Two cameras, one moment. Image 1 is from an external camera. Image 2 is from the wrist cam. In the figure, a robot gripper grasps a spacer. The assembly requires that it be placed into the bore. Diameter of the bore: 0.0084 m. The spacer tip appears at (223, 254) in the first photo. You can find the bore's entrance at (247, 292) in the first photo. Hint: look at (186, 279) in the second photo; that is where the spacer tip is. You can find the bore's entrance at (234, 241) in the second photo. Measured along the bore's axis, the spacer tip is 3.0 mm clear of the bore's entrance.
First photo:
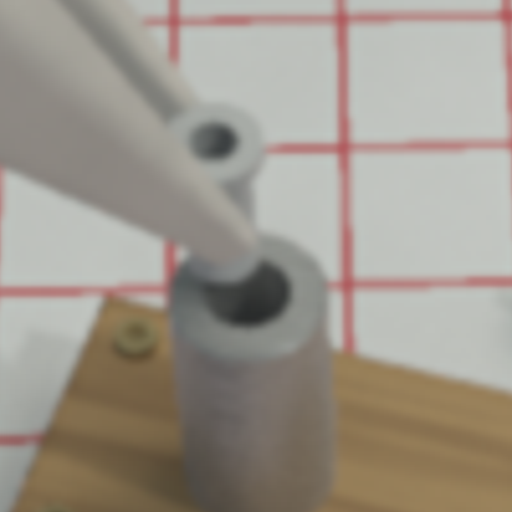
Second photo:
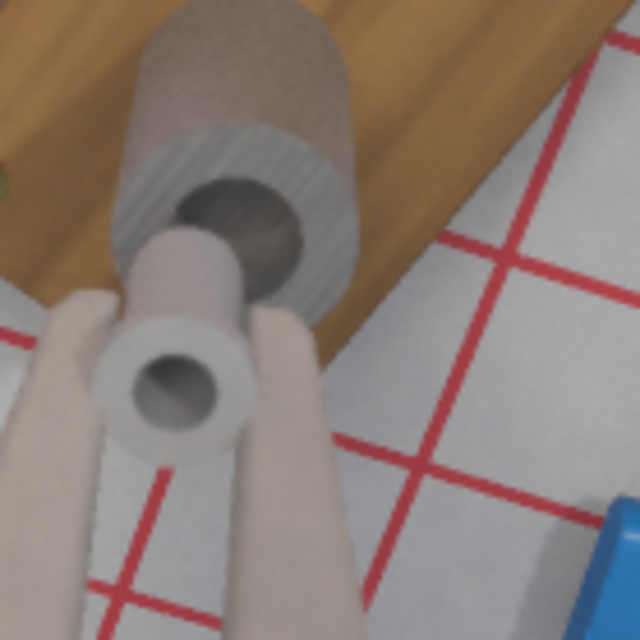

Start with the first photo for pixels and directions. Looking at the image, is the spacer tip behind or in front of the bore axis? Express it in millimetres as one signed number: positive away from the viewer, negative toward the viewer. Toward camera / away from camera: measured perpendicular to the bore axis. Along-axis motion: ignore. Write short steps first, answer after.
The first photo: tip at (223, 254), bore at (247, 292)
The second photo: tip at (186, 279), bore at (234, 241)
Let g be the gap along the axis, d the offset away from the first photo's camera, and s the offset to the right in the first photo
s ≈ -2.0 mm
In the first photo it looks 3.7 mm out along the axis: 0.6 g + 0.8 d = 3.7
In the second photo it looks -2.8 mm across the axis (right is positive): -0.98 d + 0.21 s = -2.8
Solving: g = 2.9 mm, d = 2.4 mm
Final answer: 2.4
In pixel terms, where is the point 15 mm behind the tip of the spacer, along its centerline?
(214, 150)
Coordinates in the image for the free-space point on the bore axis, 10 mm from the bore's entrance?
(242, 225)
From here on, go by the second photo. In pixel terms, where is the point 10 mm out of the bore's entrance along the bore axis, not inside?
(231, 305)
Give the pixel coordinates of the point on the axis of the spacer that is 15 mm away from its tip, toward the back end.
(175, 384)
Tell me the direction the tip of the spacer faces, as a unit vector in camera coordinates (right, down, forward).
[0.00, -0.40, 0.92]
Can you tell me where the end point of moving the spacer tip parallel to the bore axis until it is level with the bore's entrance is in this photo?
(188, 260)
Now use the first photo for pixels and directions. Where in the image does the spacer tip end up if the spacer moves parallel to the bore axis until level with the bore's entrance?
(224, 273)
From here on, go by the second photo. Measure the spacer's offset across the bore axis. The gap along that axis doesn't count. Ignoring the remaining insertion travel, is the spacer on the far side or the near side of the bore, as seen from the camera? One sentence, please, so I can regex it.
It is on the far side.
